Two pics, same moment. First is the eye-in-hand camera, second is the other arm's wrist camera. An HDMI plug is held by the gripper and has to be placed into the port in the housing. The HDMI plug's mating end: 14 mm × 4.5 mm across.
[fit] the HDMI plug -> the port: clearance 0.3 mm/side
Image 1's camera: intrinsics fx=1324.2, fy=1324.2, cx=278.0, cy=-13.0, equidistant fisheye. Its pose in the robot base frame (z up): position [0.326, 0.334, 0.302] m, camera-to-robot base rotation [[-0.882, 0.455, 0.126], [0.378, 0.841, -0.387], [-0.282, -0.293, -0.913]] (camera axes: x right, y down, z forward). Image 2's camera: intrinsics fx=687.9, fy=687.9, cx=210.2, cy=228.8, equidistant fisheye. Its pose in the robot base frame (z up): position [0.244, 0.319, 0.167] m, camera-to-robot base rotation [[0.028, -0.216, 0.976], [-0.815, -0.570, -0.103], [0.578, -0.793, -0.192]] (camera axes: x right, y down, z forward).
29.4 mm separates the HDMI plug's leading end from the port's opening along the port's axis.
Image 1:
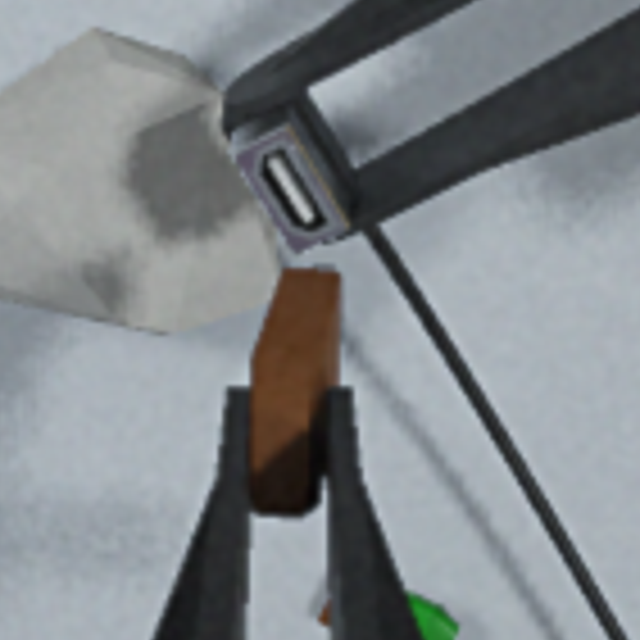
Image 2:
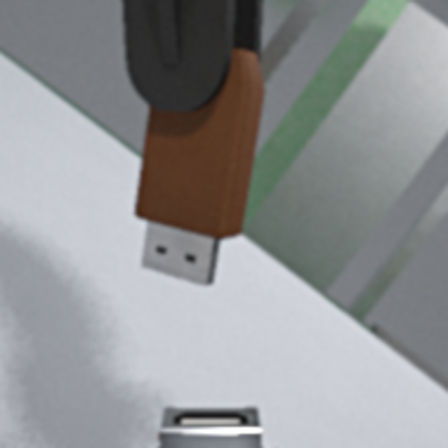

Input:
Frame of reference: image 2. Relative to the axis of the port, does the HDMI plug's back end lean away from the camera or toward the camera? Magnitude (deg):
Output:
away, 2°
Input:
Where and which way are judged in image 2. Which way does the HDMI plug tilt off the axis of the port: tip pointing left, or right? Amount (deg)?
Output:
left, 9°
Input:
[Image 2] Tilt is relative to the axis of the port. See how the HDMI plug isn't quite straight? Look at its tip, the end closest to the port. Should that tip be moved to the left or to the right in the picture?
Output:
Right
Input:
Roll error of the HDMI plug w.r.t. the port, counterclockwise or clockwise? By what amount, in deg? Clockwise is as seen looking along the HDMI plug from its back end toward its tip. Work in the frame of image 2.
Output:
clockwise, 30°
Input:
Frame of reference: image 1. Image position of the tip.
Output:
(317, 313)
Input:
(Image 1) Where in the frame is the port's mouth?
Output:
(291, 192)
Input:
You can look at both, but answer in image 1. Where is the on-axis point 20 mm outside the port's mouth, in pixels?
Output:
(290, 250)
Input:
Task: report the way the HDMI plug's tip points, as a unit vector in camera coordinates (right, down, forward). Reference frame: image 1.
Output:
[0.12, -0.13, 0.98]
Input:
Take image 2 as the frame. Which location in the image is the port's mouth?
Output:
(210, 418)
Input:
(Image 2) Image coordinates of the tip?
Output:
(178, 275)
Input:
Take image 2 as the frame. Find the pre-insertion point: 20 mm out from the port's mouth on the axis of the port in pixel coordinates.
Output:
(210, 322)
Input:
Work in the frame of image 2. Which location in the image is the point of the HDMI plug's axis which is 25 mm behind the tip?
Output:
(200, 138)
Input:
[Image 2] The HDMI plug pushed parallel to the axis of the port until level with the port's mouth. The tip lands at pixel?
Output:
(181, 419)
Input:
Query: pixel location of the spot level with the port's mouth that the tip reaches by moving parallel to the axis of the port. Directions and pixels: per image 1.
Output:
(314, 220)
